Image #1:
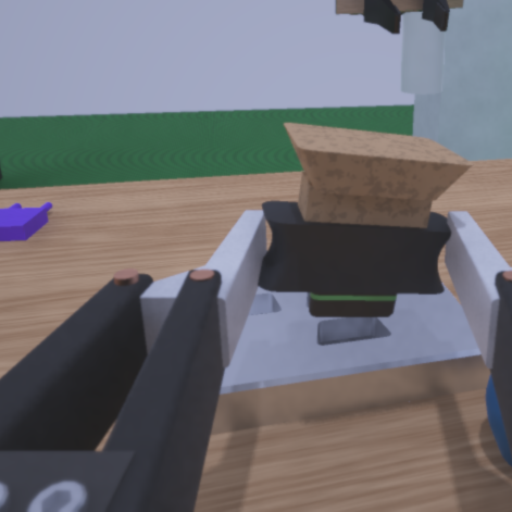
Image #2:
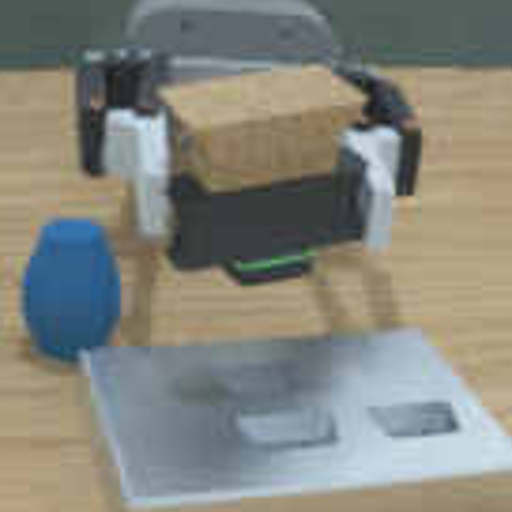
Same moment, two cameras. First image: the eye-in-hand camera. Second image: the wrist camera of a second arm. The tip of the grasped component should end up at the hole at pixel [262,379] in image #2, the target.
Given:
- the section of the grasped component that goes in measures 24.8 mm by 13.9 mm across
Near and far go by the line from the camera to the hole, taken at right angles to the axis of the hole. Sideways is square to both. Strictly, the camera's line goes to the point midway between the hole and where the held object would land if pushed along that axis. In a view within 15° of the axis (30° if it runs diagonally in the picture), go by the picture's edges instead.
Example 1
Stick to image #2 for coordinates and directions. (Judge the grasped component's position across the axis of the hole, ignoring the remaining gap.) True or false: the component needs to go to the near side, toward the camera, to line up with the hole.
True
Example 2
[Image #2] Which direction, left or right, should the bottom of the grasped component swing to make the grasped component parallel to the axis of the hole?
left
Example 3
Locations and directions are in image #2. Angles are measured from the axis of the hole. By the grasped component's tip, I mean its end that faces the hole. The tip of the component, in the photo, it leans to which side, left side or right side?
right
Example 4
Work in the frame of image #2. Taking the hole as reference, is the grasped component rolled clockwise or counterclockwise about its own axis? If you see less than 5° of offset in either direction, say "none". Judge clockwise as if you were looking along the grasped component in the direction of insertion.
none
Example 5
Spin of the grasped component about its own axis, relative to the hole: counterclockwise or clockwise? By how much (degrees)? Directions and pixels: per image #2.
1° counterclockwise
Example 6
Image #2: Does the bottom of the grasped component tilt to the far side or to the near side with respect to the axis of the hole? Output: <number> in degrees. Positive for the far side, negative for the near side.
3
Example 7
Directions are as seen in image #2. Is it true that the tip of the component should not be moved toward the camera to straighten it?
No
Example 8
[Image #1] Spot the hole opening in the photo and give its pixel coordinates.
[350, 328]
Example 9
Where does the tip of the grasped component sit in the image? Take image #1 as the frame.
[347, 305]
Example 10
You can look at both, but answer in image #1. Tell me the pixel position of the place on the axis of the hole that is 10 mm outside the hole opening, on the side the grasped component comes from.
[351, 302]
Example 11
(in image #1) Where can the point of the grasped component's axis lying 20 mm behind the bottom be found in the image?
[357, 241]
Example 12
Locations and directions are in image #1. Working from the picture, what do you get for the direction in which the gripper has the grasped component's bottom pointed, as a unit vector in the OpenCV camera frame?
[-0.15, 0.95, 0.27]
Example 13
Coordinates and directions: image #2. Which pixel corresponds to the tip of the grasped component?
[269, 270]
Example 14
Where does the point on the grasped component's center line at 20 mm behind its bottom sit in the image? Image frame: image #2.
[266, 201]
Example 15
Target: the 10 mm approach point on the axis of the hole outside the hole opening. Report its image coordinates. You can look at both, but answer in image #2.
[267, 345]
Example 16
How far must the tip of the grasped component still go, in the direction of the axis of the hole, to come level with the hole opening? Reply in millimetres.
21 mm
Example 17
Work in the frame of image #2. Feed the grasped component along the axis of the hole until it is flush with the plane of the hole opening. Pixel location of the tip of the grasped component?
[260, 340]
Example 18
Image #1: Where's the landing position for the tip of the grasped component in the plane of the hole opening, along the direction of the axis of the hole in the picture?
[346, 366]
